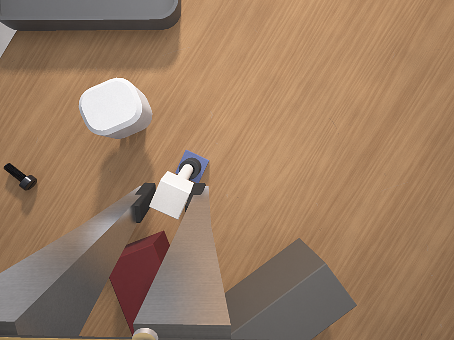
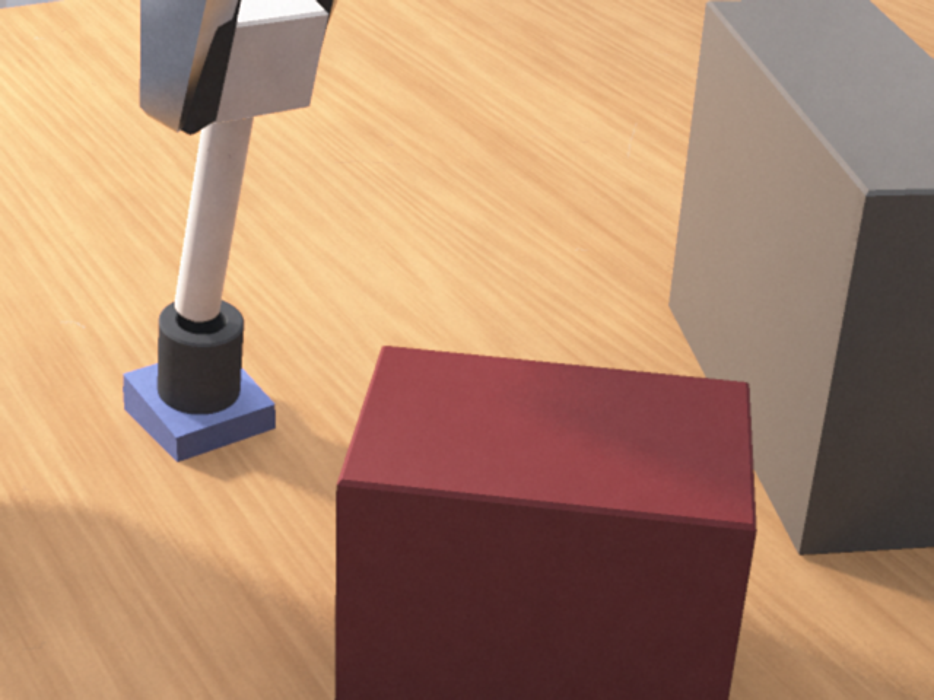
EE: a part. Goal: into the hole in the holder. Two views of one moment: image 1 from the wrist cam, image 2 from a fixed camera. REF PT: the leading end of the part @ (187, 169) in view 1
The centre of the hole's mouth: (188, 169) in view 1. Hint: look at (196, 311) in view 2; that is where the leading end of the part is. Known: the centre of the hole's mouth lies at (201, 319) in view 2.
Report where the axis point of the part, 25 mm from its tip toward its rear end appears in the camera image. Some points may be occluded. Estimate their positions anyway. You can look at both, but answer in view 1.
(181, 179)
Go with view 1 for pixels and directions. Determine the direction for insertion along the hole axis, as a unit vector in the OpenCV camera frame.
[0.04, -0.15, 0.99]
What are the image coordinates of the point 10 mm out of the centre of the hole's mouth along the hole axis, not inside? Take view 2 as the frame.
(203, 269)
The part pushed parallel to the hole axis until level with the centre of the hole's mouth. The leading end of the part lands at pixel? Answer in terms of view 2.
(196, 318)
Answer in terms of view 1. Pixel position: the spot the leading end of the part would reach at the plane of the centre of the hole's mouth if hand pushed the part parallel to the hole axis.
(188, 168)
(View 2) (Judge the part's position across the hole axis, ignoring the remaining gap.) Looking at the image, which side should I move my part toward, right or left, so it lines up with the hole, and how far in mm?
Right, 0.9 mm
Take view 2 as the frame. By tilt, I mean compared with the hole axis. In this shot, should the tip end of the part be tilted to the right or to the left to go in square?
It should be tilted to the right.
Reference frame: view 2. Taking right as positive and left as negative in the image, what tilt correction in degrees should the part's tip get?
6°
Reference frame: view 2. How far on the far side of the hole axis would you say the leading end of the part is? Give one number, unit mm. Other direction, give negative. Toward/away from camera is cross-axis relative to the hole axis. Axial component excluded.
0.2
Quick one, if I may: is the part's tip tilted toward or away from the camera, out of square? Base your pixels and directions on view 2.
Away
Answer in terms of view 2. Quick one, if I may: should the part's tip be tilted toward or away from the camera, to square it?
Toward
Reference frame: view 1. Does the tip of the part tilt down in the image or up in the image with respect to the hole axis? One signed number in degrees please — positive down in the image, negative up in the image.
-7
